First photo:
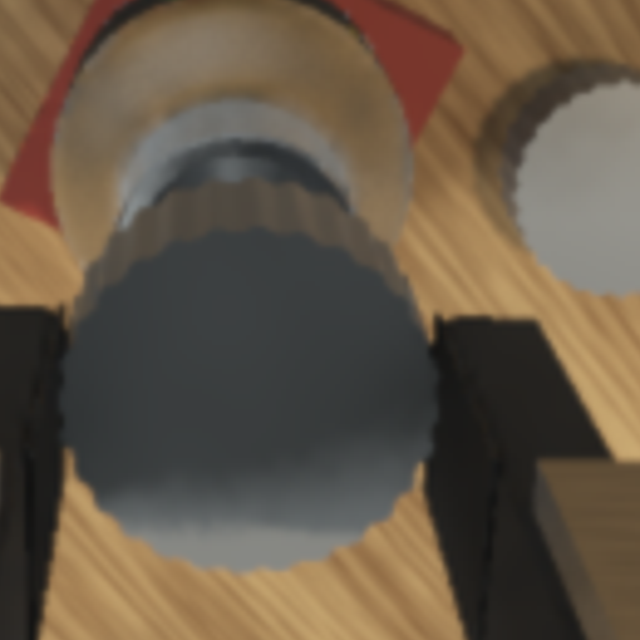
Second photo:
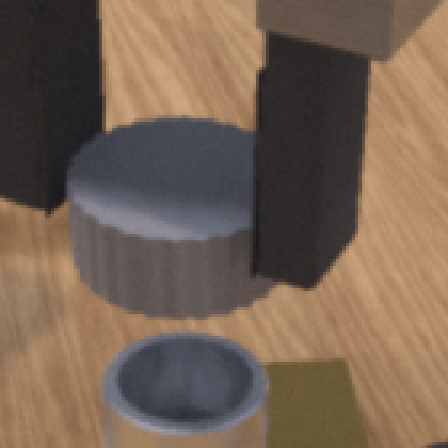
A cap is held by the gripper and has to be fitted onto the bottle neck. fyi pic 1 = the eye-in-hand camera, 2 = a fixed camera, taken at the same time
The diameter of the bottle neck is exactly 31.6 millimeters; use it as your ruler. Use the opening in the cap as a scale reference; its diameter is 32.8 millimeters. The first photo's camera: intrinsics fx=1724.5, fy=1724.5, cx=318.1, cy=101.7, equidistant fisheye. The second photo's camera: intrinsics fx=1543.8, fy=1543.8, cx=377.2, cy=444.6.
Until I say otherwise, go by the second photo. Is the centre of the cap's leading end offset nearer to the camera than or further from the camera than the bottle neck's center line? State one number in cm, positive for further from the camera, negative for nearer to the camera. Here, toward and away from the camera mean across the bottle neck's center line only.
-0.09
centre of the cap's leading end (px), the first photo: (244, 345)
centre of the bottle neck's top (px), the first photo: (238, 256)
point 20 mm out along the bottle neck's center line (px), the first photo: (242, 309)
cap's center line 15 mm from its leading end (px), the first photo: (248, 402)
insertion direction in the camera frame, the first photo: [-0.07, -0.21, 0.97]
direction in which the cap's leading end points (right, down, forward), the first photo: [-0.07, -0.25, 0.97]
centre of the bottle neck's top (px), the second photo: (185, 378)
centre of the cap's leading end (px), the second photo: (182, 253)
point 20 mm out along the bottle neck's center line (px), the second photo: (185, 292)
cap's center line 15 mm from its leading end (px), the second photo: (181, 182)
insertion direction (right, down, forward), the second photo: [-0.08, 0.76, 0.65]
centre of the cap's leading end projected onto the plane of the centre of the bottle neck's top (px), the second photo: (183, 381)
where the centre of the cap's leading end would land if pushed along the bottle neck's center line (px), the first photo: (238, 264)
